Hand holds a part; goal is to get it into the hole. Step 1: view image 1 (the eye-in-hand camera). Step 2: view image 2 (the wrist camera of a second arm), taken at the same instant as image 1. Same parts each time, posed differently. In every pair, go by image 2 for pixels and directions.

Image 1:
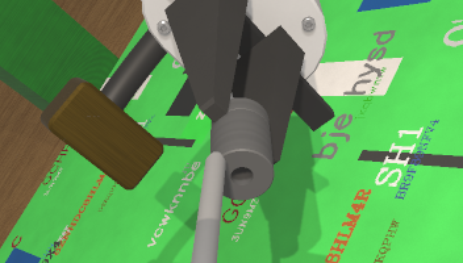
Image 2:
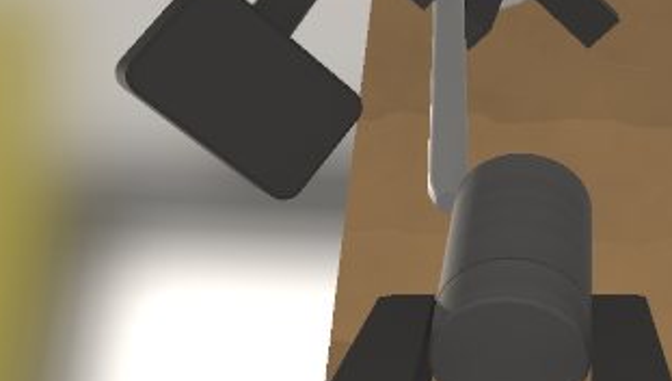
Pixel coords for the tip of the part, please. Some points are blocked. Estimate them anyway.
(448, 202)
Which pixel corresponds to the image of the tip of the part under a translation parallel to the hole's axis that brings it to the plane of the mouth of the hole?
(448, 204)

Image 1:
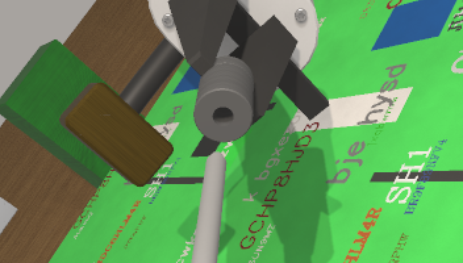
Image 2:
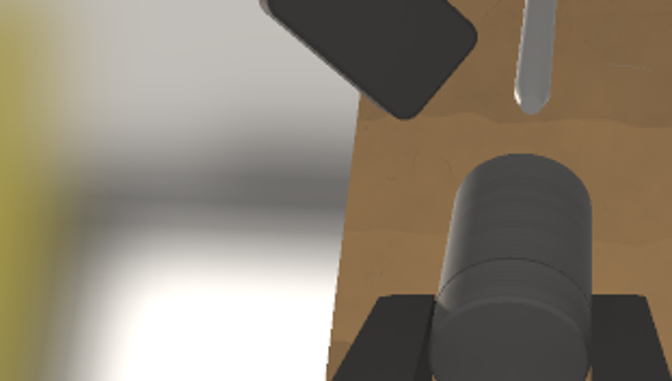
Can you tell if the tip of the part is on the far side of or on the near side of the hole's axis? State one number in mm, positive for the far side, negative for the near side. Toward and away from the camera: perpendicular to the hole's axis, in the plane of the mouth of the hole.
-0.3
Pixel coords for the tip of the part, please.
(530, 105)
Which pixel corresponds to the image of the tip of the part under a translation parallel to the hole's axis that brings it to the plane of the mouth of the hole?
(521, 206)

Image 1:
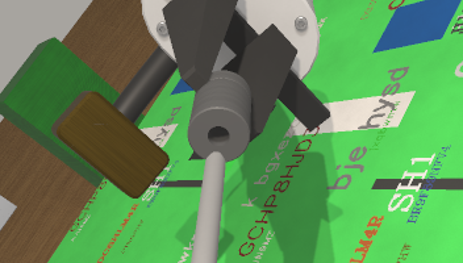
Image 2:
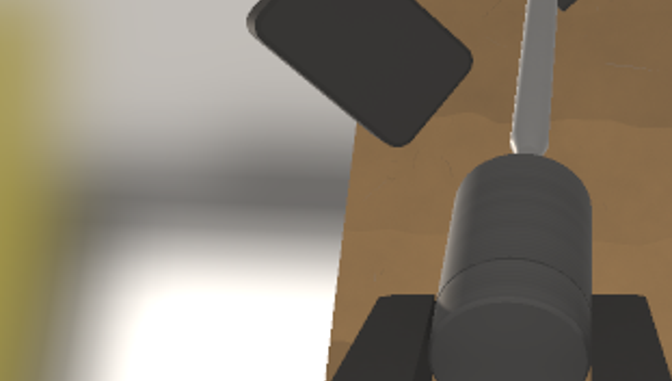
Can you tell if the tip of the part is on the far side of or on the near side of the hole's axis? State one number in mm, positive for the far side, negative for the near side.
0.0
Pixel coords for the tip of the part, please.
(528, 156)
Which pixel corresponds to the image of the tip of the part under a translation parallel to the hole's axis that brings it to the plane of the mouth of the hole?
(523, 208)
